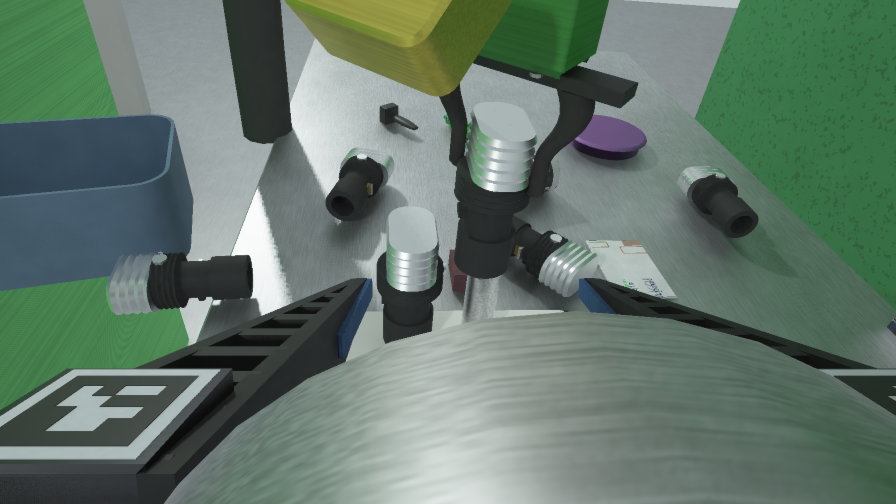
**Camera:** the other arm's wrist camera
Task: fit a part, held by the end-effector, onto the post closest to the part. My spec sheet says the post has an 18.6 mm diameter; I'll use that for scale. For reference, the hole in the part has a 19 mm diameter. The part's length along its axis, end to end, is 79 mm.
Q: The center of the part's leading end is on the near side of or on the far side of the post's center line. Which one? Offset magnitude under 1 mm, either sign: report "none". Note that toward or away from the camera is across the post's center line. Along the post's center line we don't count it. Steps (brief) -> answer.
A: Leading end at [481, 261], post at [485, 269]
Gap along the axis ≈ 11.8 mm
Pushed straight on, it lands at [478, 278]
Its miss has a component of 9.1 px to the near side
Scale that way ≈ 1.18 px/mm
Offset = 9.1 / 1.18 = 7.7 mm
=> Near side
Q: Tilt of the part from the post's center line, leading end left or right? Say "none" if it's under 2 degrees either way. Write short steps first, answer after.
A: Leading end at [481, 261]
50 mm back along its center line: [494, 178]
If it were straight, that would be at [493, 179]
The difference has a component of 0.3 px right
At about 2.13 px/mm, that's 0.3 / 2.13 = 0.1 mm
Its tail end leans asin(0.1 / 50) = 0° that way
=> none
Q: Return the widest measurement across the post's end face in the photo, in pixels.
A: 34
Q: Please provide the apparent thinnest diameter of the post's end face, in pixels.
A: 21
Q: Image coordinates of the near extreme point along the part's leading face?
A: [478, 278]
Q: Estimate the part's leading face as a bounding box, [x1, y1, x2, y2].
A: [454, 244, 508, 279]
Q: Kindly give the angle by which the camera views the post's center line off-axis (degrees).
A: 50
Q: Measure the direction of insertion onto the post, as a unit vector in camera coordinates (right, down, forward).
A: [-0.08, 0.79, 0.60]
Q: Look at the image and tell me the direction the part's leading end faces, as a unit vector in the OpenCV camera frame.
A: [-0.08, 0.80, 0.60]
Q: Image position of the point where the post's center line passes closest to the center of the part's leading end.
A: [487, 253]
